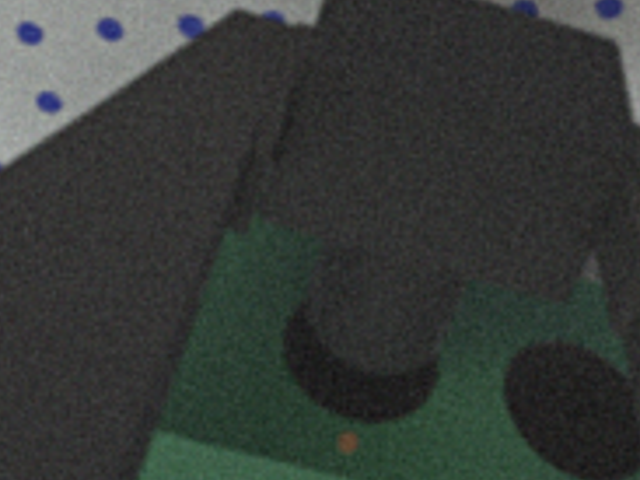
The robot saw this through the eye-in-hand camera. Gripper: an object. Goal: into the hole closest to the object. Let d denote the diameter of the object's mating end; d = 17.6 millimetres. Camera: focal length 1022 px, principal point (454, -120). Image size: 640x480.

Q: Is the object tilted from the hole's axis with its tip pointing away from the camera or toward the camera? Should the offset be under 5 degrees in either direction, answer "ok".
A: ok

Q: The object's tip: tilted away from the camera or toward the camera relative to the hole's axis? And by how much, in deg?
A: 0 degrees

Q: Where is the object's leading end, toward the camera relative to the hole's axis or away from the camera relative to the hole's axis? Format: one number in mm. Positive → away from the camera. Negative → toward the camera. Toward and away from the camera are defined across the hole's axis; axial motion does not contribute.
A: 2.2

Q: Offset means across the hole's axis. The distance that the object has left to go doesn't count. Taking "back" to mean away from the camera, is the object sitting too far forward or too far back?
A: too far back
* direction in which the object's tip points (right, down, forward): [-0.30, 0.87, 0.39]
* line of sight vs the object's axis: 44 degrees
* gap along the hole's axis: 3.8 mm
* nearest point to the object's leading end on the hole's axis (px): (370, 327)
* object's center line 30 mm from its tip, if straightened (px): (447, 119)
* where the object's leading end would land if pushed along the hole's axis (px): (366, 336)
